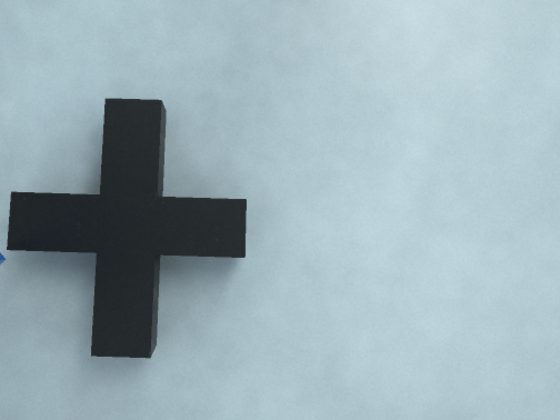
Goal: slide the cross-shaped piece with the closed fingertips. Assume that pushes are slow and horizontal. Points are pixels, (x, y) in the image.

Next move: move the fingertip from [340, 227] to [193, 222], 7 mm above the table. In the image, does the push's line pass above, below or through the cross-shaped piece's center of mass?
Through it

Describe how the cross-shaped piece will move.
It slides along with almost no turn.
